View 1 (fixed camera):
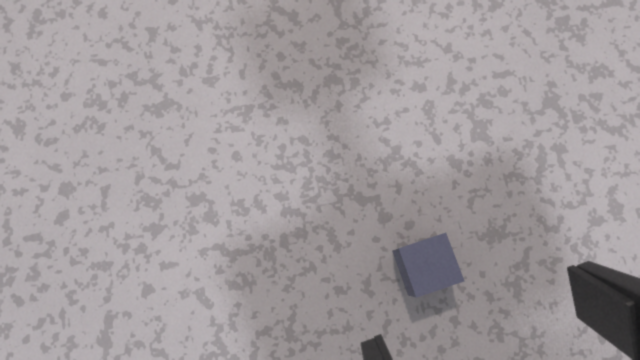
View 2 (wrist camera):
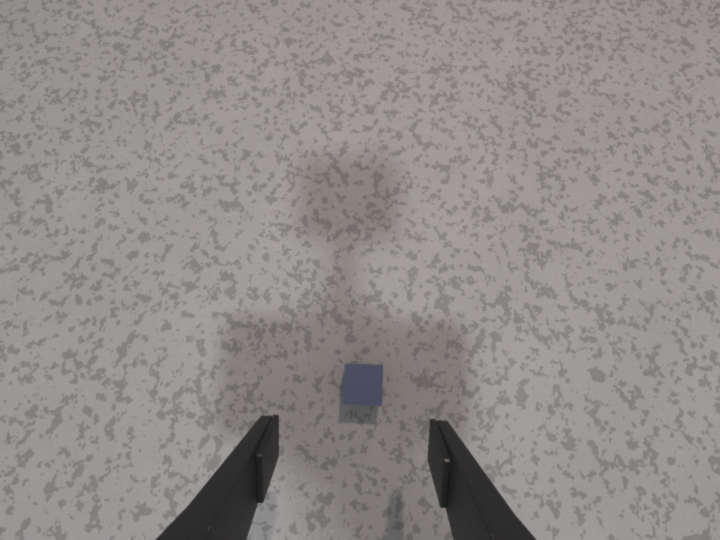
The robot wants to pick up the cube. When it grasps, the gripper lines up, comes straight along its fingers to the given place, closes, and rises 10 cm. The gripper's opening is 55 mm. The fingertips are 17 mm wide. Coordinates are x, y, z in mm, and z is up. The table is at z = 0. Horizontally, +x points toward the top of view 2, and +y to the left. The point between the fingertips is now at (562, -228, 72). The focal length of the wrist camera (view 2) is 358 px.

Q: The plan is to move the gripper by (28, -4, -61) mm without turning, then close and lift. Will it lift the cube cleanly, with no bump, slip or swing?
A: Yes.
